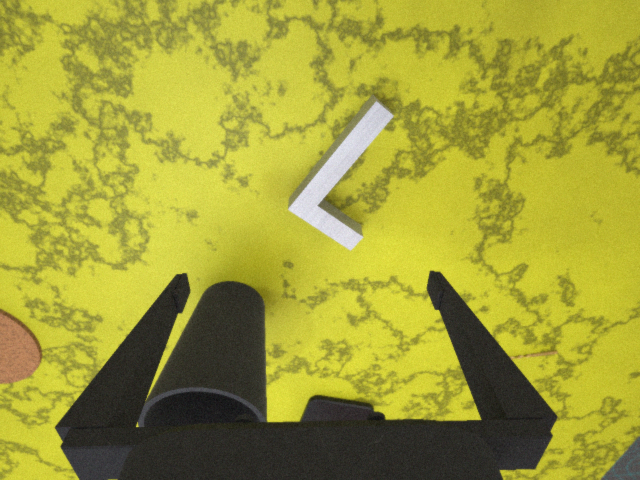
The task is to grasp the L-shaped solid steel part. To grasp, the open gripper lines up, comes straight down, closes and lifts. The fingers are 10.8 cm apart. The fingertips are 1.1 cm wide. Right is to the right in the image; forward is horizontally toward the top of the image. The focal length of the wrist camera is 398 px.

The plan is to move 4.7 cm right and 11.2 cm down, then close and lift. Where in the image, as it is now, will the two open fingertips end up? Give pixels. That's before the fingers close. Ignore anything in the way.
[297, 180] and [453, 180]

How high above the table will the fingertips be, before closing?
1.0 cm

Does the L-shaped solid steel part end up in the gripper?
Yes

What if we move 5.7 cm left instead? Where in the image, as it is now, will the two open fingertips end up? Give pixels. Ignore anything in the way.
[59, 284] and [302, 281]

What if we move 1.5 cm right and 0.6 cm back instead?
[225, 292] and [458, 289]

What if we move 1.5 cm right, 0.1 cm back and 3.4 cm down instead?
[233, 242] and [438, 241]

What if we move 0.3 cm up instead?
[187, 285] and [429, 282]
